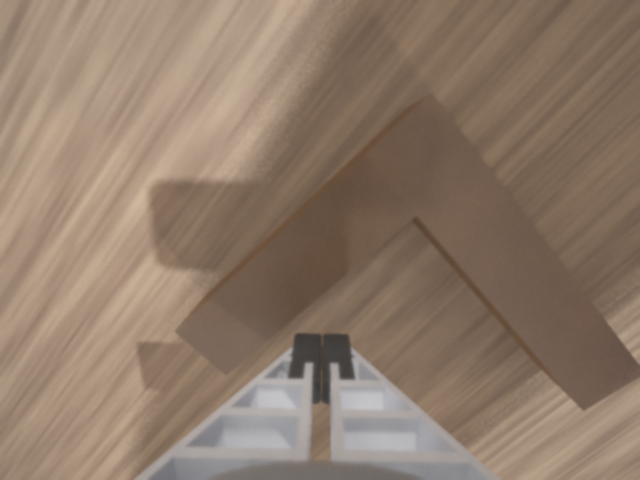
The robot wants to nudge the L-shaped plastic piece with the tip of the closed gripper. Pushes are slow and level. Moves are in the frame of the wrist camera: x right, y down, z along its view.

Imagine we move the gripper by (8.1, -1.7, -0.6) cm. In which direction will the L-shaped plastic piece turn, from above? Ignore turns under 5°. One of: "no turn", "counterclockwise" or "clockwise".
counterclockwise

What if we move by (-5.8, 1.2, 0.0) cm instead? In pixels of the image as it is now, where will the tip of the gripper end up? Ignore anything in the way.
(127, 381)

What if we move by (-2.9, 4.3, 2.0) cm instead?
(243, 442)
